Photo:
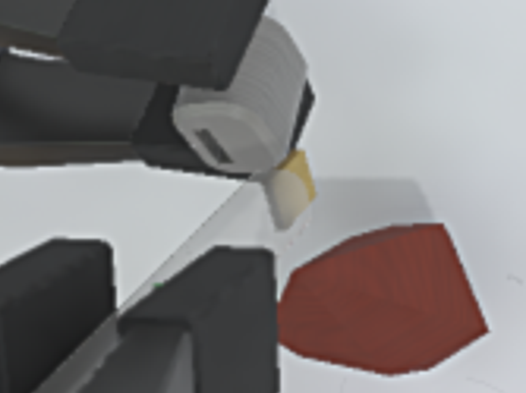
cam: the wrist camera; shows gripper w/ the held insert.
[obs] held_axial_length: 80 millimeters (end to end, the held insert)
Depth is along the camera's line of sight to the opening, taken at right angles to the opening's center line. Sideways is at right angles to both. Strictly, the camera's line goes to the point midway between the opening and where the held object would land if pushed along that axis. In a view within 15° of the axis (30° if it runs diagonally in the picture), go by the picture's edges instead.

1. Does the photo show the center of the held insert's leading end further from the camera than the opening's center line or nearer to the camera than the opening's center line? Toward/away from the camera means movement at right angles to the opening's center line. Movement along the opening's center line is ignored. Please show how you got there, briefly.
Tip at (305, 171), opening at (213, 147)
Gap along the axis ≈ 7.2 mm
Pushed straight in, it lands at (312, 141)
Its miss has a component of 30.2 px nearer to the camera
Scale that way ≈ 2.66 px/mm
Offset = 30.2 / 2.66 = 11.4 mm
=> nearer
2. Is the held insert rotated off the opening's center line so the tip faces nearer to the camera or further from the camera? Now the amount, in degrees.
further, 23 deg
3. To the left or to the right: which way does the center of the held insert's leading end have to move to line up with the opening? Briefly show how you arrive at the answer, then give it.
Tip at (305, 171), opening at (213, 147)
Gap along the axis ≈ 7.2 mm
Pushed straight in, it lands at (312, 141)
Its miss has a component of 94.7 px to the right
Scale that way ≈ 5.22 px/mm
Offset = 94.7 / 5.22 = 18.1 mm
=> left
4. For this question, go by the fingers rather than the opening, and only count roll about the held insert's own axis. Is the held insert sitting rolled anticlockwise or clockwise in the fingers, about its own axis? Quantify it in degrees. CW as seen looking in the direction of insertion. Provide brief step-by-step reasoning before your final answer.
Across its tip, its midline runs from (299, 148) to (312, 194)
Square in the fingers, that would run from (303, 149) to (308, 193)
So it's rolled about 9° anticlockwise
=> anticlockwise, 9 deg
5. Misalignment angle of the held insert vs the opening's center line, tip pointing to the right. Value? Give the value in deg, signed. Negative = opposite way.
18
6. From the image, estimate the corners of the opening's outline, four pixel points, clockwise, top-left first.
(191, 130), (207, 129), (234, 163), (219, 164)
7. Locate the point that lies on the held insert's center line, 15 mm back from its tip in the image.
(271, 209)
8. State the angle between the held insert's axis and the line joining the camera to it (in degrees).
38 deg
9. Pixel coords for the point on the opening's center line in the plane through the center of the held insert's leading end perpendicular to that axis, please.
(204, 176)
